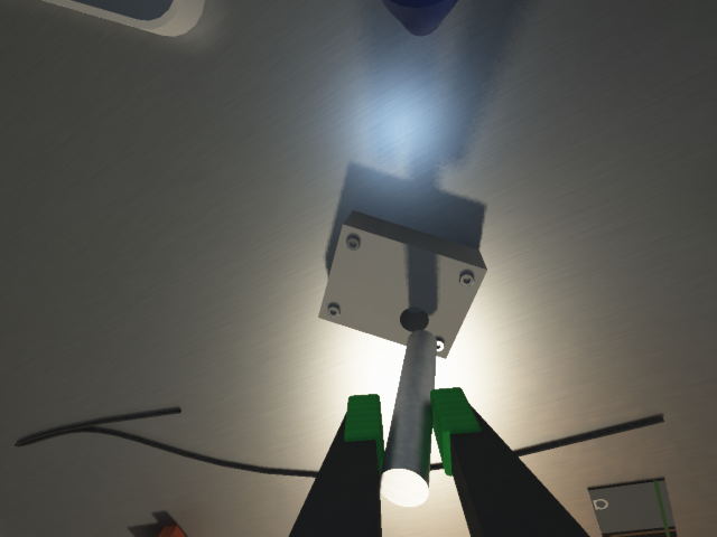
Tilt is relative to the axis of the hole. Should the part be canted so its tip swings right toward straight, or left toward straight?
Left

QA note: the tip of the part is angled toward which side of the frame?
Right

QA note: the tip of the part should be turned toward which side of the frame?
Left

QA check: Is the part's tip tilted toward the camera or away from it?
The tip is tilted 2.8° away from the camera.

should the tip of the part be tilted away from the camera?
no

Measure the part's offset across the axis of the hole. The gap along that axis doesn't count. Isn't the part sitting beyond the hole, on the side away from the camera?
Yes

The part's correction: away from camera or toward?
Toward the camera.

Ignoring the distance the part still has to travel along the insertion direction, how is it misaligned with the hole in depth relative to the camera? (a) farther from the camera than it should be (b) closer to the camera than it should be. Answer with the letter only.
a

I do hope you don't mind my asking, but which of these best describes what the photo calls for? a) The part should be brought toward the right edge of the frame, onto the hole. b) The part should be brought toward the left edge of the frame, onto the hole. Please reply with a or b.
b
